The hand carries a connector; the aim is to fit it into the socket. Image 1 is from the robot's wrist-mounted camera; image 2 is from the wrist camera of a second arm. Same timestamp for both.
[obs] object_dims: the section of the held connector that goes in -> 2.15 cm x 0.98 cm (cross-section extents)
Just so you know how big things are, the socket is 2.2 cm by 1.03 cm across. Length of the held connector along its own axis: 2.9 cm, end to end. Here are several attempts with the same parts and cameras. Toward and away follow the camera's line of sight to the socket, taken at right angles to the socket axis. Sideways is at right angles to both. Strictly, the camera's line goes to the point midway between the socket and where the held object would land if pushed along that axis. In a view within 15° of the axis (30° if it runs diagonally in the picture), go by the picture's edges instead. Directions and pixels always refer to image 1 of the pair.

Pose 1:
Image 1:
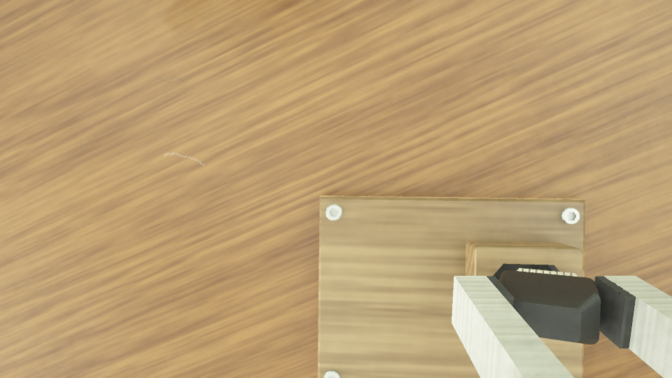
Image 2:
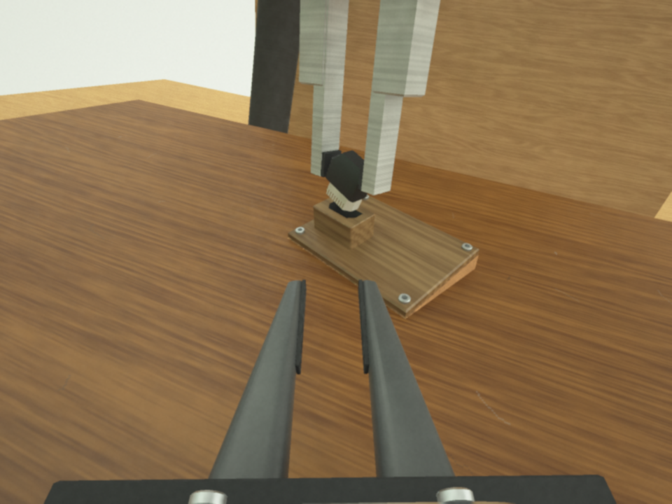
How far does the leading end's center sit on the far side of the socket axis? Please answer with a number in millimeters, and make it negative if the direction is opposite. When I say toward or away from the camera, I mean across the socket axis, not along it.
+3.2
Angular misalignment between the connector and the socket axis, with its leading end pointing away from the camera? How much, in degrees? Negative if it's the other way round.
+13.7
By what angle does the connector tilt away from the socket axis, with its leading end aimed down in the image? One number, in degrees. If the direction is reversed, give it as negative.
-15.0
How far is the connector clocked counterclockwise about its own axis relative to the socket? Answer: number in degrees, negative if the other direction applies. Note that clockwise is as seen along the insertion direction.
0.0
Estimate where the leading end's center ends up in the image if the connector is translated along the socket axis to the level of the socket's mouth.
[539, 282]

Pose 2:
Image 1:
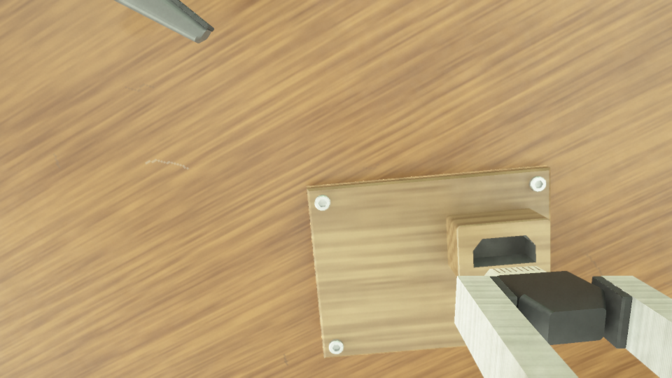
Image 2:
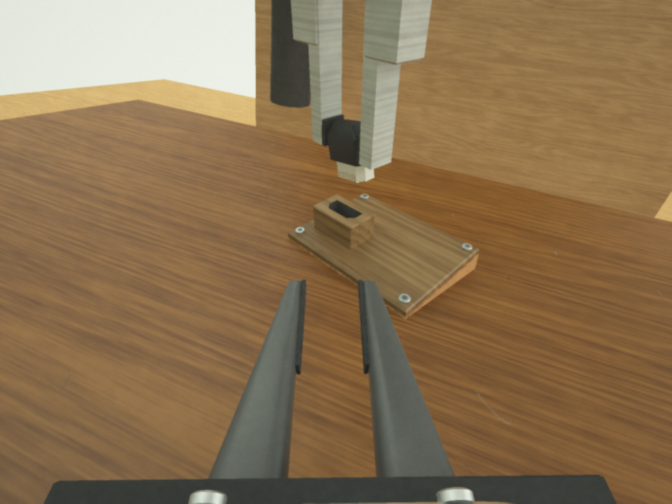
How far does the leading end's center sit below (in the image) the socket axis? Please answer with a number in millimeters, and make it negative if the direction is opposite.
+2.1
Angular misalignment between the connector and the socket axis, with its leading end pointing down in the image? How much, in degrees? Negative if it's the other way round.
+1.0
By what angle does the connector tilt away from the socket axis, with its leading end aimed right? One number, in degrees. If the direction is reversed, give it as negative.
-10.0
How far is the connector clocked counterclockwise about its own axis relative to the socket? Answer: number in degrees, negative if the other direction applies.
-5.2
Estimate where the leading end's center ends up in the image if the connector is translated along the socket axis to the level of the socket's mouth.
[486, 256]
